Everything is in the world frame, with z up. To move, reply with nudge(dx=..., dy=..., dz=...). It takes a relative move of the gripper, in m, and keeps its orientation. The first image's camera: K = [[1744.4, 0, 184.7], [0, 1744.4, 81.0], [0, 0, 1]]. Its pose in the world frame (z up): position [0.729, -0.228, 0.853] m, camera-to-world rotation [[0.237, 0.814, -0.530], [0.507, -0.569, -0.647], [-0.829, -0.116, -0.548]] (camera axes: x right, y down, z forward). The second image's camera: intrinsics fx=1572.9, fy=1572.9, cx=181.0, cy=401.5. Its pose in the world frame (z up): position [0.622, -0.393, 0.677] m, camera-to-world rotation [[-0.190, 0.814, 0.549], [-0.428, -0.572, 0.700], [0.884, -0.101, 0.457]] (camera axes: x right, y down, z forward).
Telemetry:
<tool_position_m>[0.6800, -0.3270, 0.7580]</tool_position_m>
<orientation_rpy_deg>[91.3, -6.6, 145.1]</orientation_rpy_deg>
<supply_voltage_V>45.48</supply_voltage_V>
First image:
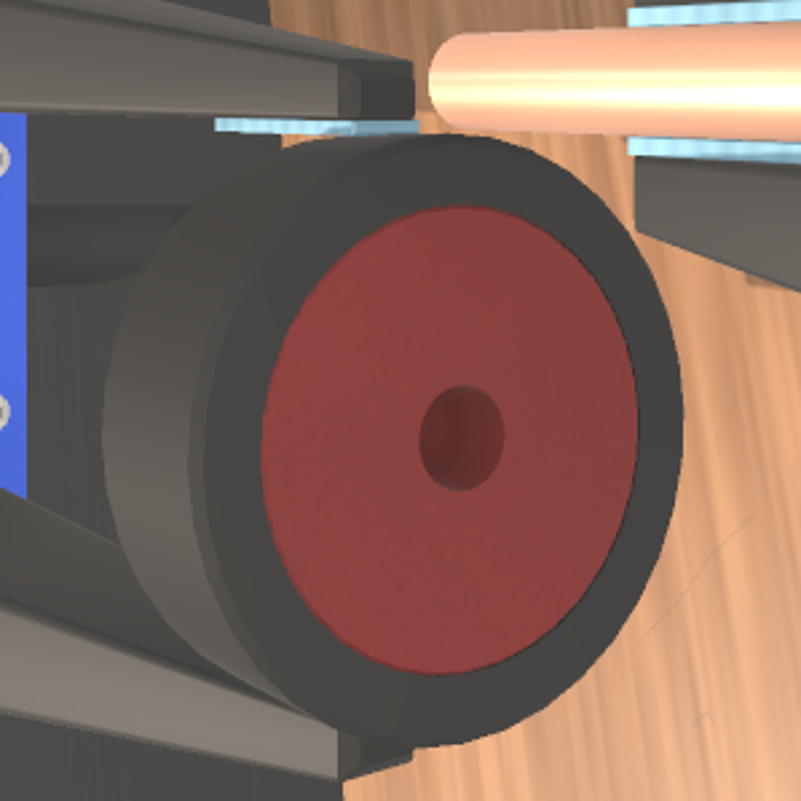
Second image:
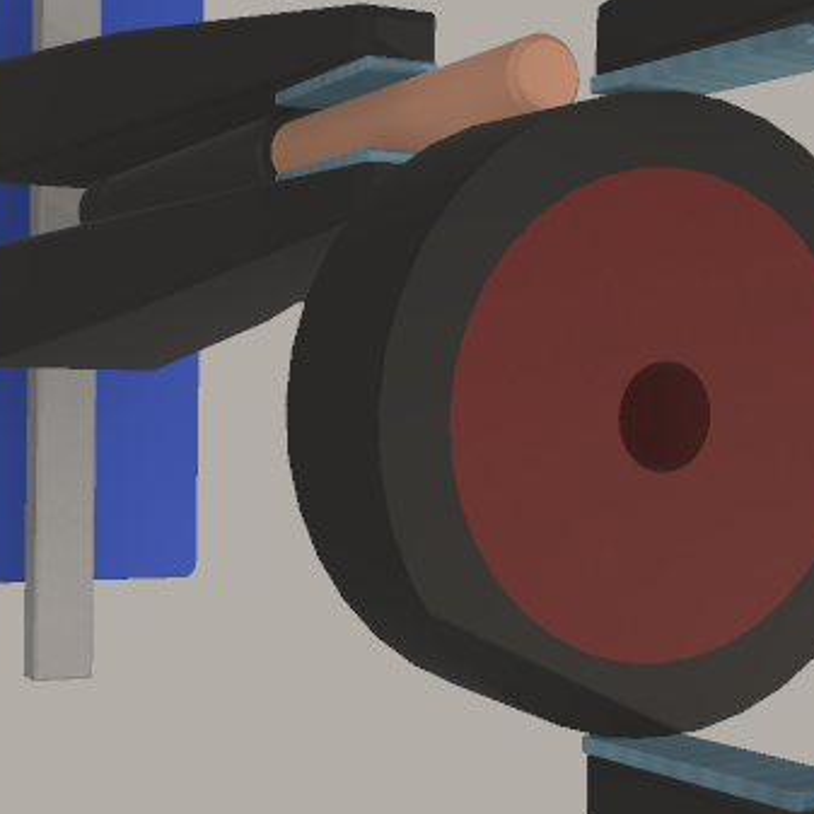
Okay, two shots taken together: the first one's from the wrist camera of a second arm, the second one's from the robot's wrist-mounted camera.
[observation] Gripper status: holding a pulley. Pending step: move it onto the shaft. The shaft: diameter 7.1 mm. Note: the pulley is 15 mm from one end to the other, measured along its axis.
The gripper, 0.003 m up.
nudge(dx=0.0000, dy=0.0000, dz=0.0030)
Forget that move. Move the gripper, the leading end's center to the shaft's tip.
nudge(dx=-0.0210, dy=0.0164, dz=0.0044)
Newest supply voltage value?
45.48 V
